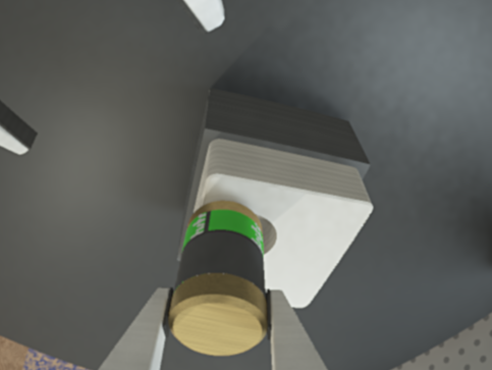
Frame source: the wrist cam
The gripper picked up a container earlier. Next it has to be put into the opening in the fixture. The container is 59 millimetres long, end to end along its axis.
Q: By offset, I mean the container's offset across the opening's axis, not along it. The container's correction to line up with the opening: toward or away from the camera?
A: Away
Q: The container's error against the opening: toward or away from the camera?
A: Toward
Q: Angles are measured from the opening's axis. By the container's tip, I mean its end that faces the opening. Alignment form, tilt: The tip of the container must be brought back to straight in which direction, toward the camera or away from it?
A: The tip must be brought back 9° toward the camera.
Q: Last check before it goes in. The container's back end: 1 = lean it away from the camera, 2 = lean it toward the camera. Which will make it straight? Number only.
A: 1
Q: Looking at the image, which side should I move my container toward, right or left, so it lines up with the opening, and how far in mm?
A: Right, 7.7 mm
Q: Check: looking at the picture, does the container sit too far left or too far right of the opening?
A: Too far left
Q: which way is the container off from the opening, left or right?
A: left
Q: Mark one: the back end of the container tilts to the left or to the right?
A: left
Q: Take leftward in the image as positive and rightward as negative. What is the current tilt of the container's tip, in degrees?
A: -2°
